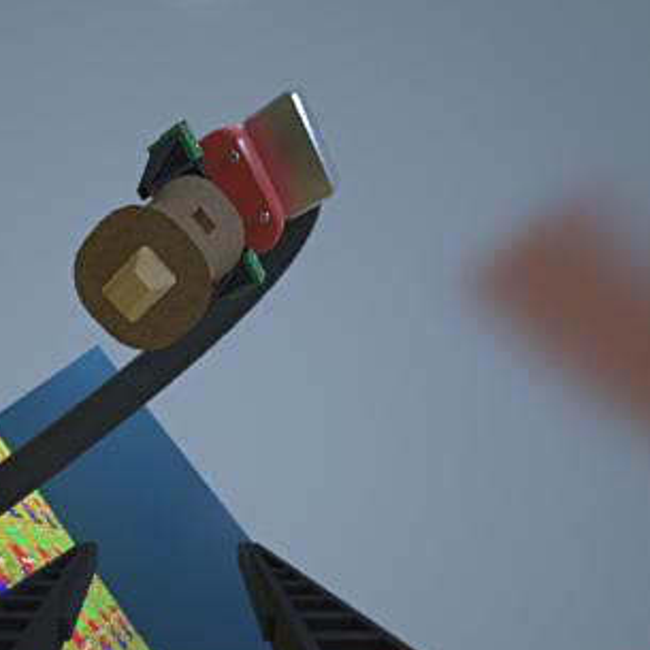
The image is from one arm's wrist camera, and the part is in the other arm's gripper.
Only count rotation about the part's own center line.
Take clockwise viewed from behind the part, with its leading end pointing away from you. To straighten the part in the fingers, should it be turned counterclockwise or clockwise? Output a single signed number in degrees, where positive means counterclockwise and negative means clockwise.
13

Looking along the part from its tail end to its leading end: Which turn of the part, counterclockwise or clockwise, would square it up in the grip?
counterclockwise

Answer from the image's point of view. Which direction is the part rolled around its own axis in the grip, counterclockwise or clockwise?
counterclockwise
